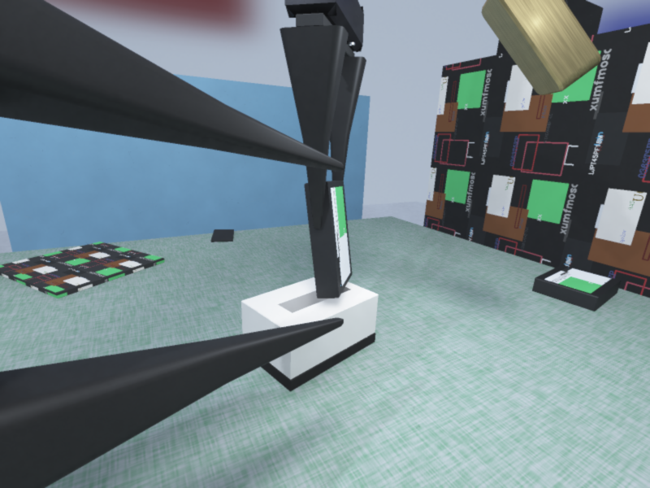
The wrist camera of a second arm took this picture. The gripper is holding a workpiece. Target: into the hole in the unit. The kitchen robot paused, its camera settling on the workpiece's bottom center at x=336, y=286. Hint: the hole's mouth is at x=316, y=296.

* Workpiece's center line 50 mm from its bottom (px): x=330, y=224
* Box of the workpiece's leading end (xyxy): [318, 275, 351, 298]
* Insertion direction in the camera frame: [-0.04, 0.96, 0.29]
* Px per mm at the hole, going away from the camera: 0.6
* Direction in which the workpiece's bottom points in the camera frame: [0.10, 0.98, 0.16]
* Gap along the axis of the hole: 4 mm
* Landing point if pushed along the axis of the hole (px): x=336, y=291
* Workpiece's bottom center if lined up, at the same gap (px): x=316, y=291
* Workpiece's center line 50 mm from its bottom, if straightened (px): x=339, y=225
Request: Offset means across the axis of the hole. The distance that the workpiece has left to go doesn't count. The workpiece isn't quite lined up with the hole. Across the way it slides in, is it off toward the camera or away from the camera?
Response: away
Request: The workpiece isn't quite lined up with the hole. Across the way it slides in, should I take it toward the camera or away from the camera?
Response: toward
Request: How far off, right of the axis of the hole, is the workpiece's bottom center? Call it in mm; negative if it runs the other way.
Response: 15
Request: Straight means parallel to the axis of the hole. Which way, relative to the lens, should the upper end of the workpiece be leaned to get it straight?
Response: Toward the lens
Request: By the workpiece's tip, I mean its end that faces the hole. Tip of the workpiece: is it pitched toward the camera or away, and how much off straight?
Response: Toward, 7.3°
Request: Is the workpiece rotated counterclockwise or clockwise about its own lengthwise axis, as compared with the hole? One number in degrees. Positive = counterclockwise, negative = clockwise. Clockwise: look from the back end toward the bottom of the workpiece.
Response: 33.2
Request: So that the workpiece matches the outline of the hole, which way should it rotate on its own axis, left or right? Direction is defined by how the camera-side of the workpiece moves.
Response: Left
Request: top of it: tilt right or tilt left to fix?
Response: right
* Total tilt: 10.9 degrees
